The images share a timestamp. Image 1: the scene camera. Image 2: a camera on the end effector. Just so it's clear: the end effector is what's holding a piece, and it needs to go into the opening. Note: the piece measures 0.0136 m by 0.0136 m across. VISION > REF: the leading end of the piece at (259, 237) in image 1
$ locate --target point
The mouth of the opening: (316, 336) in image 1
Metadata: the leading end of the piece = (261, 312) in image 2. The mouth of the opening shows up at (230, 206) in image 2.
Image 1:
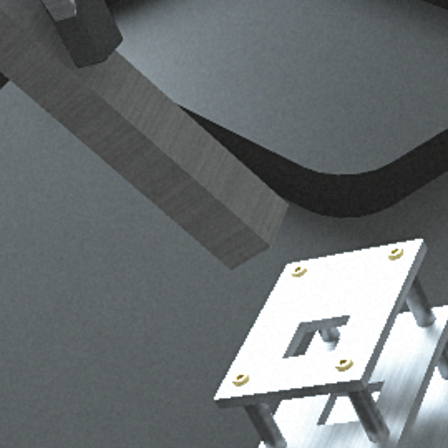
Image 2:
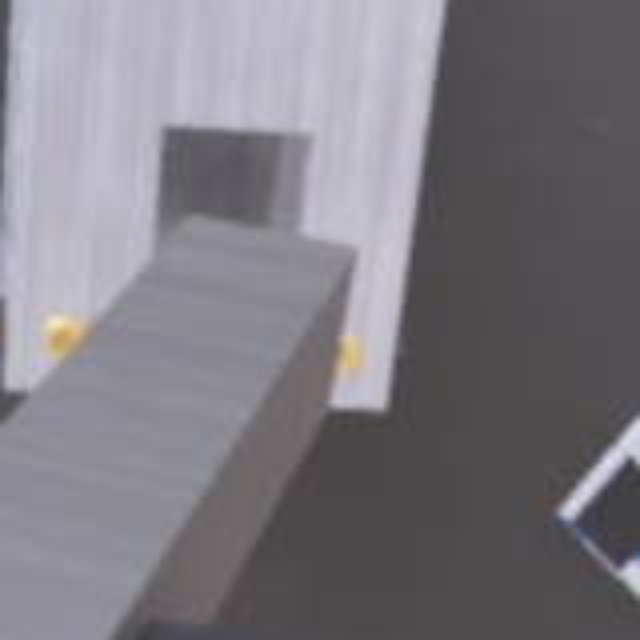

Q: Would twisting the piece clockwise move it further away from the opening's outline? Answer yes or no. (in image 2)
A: Yes
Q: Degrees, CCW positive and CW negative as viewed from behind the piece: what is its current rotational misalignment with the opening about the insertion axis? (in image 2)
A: -2°
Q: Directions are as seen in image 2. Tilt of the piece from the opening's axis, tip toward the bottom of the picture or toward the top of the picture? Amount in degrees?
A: up, 6 deg
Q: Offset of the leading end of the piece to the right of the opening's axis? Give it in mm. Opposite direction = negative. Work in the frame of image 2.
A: -0.3
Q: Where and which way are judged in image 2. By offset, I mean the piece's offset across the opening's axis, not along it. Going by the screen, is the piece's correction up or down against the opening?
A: The correction is up on the screen.
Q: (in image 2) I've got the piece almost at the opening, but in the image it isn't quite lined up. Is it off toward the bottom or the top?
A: bottom
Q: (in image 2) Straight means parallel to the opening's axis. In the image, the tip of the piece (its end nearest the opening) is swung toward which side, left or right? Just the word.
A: right
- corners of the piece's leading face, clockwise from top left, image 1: (249, 229), (288, 204), (271, 246), (231, 270)
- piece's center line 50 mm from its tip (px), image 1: (91, 89)
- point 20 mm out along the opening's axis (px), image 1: (281, 266)
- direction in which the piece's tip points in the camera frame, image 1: [0.72, 0.61, 0.33]
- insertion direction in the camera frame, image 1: [0.42, 0.79, 0.44]
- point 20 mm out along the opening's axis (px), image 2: (253, 255)
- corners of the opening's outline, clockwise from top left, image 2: (162, 125), (313, 133), (295, 284), (150, 276)
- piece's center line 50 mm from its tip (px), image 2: (54, 606)
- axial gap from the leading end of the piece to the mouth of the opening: 29.8 mm
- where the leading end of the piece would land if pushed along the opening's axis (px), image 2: (225, 230)
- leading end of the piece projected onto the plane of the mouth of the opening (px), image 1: (312, 342)
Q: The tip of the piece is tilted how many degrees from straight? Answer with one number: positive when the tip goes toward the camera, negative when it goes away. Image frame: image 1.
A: +5°
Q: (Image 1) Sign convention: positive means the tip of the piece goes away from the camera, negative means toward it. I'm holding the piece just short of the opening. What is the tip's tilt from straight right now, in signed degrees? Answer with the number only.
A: -5
